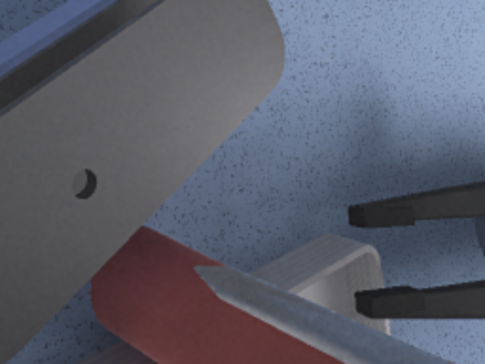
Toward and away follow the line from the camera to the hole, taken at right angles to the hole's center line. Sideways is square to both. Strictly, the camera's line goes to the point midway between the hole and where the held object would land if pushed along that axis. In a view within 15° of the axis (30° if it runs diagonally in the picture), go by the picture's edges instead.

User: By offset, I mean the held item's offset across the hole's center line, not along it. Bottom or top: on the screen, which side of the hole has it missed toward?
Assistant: bottom
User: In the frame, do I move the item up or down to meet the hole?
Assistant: up
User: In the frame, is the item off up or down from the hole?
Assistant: down
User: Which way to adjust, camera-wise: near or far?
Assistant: Near.
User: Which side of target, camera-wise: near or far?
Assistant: Far.
